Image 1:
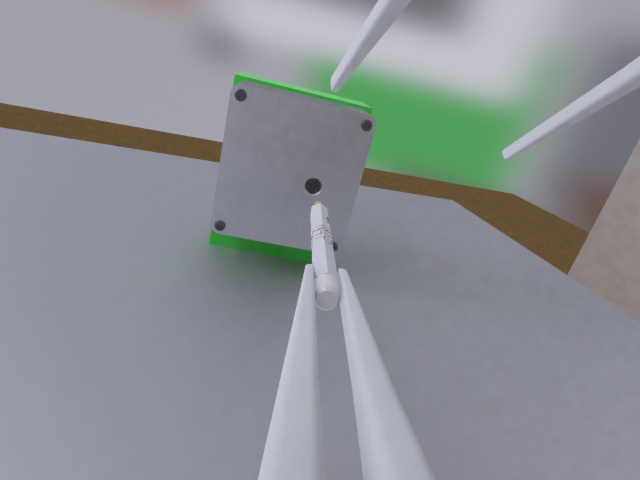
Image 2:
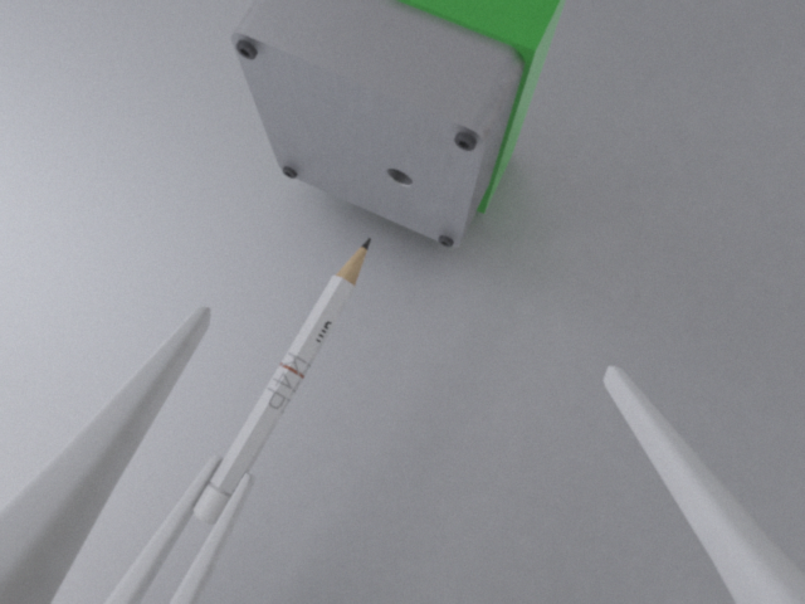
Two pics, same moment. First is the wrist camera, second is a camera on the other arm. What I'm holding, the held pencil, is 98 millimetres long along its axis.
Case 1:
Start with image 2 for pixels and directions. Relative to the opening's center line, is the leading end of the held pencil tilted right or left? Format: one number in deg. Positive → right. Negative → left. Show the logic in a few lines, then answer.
Leading end at [370, 238]
50 mm back along its center line: [291, 372]
If it were straight, that would be at [298, 375]
The difference has a component of 7.9 px left
At about 3.28 px/mm, that's 7.9 / 3.28 = 2.4 mm
Its back end leans asin(2.4 / 50) = 3° that way, so its leading end points right
Answer: 3
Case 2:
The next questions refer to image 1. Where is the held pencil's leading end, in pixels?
[317, 200]
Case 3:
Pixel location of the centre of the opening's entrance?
[313, 186]
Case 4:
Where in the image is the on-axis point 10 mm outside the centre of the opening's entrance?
[314, 191]
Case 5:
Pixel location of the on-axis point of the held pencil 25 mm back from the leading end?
[319, 216]
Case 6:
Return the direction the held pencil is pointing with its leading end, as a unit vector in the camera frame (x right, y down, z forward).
[-0.03, -0.40, 0.92]
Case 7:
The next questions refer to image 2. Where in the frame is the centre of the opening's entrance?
[399, 177]
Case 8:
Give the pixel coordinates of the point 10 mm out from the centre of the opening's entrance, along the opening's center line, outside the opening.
[386, 202]
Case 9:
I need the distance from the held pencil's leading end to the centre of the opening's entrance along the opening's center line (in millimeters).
24.0
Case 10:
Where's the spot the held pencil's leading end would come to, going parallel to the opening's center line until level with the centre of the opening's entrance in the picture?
[401, 178]
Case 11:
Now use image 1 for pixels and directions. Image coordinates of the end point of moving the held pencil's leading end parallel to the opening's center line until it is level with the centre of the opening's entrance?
[314, 186]
